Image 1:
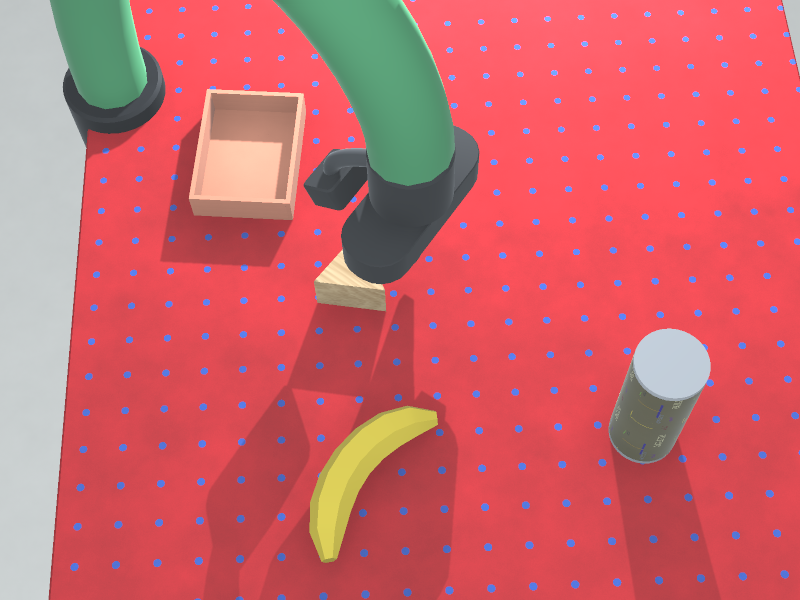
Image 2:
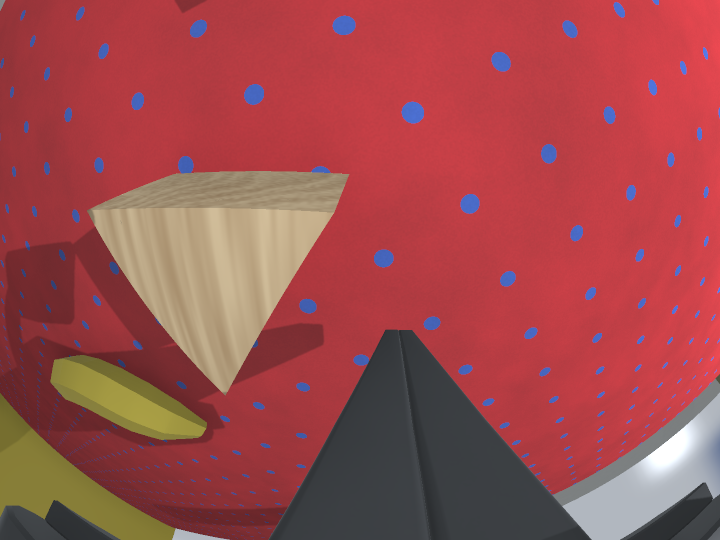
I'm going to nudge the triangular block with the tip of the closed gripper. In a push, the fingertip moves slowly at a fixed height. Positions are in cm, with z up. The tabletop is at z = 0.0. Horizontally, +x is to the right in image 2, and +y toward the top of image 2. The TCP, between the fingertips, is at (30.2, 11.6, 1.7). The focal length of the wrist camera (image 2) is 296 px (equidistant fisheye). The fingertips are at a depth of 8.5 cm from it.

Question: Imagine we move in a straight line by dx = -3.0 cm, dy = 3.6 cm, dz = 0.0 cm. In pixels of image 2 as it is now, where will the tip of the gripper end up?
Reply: (280, 220)

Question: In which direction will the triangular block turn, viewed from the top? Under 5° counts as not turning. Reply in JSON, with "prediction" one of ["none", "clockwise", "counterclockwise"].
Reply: {"prediction": "counterclockwise"}

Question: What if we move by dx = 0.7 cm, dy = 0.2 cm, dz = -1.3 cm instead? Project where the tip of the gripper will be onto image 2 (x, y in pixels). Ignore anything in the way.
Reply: (414, 309)

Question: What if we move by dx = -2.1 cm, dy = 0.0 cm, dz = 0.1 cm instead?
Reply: (325, 341)

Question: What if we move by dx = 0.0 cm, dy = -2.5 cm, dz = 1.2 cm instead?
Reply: (393, 419)

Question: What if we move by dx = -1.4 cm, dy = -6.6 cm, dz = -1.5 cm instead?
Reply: (354, 420)
